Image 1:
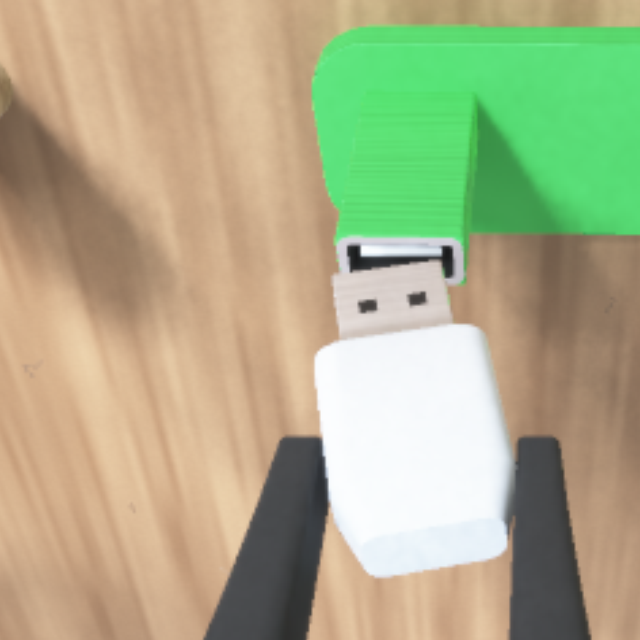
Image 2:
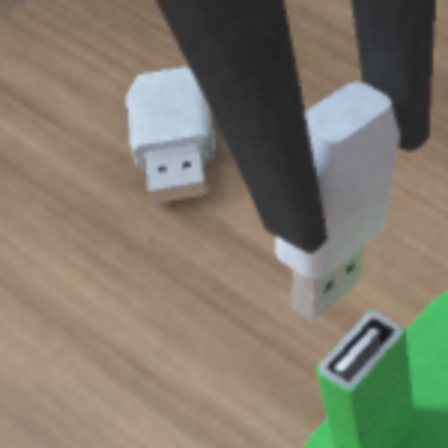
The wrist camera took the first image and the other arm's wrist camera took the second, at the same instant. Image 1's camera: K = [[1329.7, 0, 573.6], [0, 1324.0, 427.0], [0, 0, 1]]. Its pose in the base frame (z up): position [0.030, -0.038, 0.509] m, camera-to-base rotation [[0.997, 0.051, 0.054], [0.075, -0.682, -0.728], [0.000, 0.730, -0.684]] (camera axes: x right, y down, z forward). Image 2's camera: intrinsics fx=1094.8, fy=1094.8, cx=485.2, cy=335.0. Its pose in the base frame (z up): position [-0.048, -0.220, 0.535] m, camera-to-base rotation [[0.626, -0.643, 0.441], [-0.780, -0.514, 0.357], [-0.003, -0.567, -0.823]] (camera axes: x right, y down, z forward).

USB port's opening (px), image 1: [401, 261]
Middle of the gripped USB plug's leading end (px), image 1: [388, 280]
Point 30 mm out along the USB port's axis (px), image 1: [375, 447]
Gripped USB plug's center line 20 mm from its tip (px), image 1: [412, 417]
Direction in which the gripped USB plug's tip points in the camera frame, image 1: [-0.21, -0.77, 0.61]
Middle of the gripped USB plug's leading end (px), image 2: [325, 295]
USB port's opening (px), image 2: [361, 349]
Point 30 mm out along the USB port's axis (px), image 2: [340, 231]
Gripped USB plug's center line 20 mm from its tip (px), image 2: [335, 200]
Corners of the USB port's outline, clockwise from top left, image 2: [372, 316], [396, 330], [349, 383], [324, 368]
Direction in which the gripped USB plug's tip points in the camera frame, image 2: [-0.18, 0.66, 0.73]
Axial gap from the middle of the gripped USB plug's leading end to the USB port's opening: 10.3 mm
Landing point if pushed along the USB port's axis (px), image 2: [333, 332]
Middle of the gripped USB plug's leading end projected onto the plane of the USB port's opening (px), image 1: [396, 222]
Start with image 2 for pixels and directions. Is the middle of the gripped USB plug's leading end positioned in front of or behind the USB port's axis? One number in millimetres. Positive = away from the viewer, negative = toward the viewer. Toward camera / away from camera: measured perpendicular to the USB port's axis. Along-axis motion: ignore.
+4.3
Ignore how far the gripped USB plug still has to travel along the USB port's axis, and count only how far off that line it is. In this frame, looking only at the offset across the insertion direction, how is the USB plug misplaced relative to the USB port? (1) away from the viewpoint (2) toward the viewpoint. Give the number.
1
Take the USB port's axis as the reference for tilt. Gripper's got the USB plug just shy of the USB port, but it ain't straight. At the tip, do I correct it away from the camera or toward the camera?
Away
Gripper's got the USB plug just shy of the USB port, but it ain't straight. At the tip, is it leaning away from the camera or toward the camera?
Toward
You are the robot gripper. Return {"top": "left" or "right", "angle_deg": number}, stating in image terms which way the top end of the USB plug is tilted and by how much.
{"top": "right", "angle_deg": 12.0}
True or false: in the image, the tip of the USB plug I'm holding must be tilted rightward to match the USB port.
True
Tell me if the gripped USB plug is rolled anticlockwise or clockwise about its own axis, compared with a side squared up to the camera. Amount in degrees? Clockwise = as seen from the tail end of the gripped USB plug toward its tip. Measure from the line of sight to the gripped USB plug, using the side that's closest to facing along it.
Clockwise, 35.0°
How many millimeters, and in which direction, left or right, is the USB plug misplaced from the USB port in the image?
3.9 mm, left
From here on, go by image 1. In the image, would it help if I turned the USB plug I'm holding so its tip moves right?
Yes
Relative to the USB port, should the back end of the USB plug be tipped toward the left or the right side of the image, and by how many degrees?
Toward the left side, 12.7 degrees
